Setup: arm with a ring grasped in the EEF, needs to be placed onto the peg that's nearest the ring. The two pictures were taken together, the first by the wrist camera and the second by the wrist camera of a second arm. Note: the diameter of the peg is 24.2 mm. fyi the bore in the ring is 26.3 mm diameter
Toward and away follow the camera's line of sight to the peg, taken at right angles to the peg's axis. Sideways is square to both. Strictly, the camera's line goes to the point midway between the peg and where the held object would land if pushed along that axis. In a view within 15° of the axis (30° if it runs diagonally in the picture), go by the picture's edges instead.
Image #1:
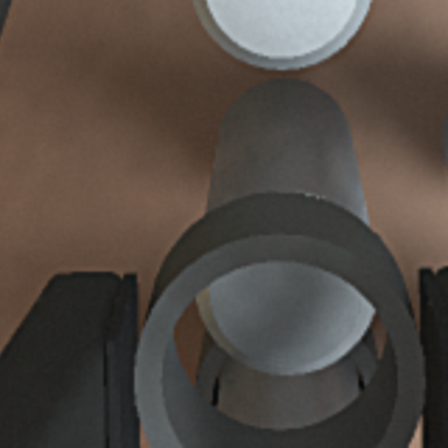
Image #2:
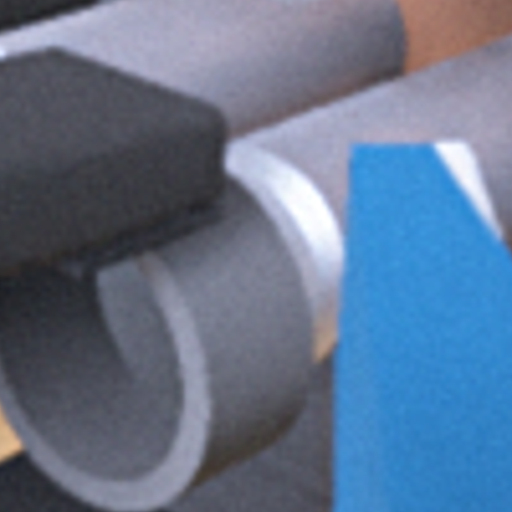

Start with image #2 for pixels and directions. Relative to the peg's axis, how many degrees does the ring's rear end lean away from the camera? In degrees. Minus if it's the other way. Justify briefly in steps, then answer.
Leading end at [190, 302]
10 mm back along its center line: [117, 335]
If it were straight, that would be at [117, 335]
The difference has a component of 0.0 px farther from the camera
At about 6.64 px/mm, that's 0.0 / 6.64 = 0.0 mm
Its rear end leans asin(0.0 / 10) = 0° that way
=> 0
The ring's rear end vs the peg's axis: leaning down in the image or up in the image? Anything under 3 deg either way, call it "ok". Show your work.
Leading end at [190, 302]
10 mm back along its center line: [117, 335]
If it were straight, that would be at [117, 335]
The difference has a component of 0.0 px up in the image
At about 10.57 px/mm, that's 0.0 / 10.57 = 0.0 mm
Its rear end leans asin(0.0 / 10) = 0° that way
=> ok
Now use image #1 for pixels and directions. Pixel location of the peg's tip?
[286, 288]
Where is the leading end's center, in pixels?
[279, 322]
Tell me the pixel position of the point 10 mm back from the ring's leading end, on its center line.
[279, 360]
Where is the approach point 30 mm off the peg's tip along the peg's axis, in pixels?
[288, 404]
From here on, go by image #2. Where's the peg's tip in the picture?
[242, 266]
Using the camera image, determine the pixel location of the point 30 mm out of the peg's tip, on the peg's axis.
[20, 363]
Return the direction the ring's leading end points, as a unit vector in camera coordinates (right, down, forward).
[0.72, -0.23, 0.66]
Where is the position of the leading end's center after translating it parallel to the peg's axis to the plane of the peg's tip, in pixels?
[247, 277]
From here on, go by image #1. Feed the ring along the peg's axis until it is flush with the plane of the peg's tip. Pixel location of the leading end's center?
[279, 294]
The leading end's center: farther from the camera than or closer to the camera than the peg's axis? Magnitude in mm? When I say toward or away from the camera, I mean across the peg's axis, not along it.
0.7 mm farther
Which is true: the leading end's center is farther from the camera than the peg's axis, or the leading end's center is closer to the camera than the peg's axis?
farther
